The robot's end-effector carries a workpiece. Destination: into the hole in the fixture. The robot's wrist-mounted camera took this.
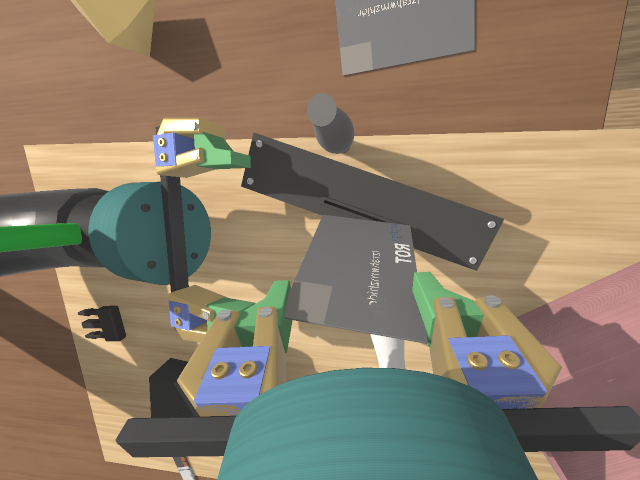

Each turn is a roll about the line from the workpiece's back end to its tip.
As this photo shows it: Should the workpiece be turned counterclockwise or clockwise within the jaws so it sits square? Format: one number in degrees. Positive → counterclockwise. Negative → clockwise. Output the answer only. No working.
8
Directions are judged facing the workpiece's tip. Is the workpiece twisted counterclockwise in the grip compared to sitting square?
Yes
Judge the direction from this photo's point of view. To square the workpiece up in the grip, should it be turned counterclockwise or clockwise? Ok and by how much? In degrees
Counterclockwise, 8°
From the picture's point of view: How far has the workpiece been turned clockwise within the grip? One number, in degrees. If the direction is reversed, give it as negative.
8
